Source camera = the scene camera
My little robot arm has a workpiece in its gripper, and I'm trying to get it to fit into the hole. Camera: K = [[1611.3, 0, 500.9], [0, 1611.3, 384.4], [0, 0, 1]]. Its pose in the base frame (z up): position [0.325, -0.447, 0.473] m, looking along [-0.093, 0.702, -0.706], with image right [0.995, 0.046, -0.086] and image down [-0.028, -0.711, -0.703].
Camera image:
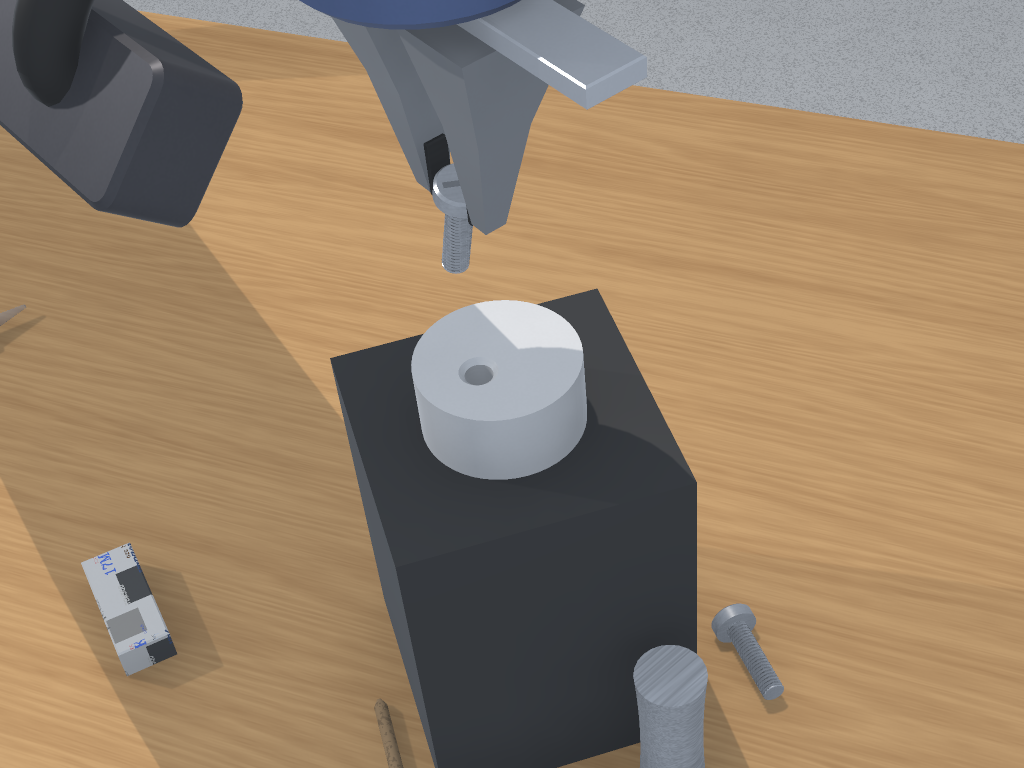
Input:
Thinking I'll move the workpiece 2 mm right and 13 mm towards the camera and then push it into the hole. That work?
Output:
Not yet. Swing the workpiece's back end 8 degrees left and 13 degrees away from the camera, pivoting on its leading end. Then make that move, and guide it straight in.
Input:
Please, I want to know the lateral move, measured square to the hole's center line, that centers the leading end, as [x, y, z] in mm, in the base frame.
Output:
[4.2, -12.1, 0.0]
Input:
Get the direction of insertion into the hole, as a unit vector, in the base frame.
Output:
[0.00, 0.00, -1.00]
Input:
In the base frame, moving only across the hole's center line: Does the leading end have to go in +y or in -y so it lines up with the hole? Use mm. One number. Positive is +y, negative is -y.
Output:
-12
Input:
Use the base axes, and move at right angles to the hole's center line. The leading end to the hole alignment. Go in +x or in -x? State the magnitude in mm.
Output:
+x, 4 mm
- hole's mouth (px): (478, 371)
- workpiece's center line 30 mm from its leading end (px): (461, 193)
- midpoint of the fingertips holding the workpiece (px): (460, 205)
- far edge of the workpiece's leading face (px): (454, 252)
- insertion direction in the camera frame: [0.09, 0.70, 0.71]
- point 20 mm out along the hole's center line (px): (471, 320)
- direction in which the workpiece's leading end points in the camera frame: [-0.08, 0.55, 0.83]
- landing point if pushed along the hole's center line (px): (466, 342)
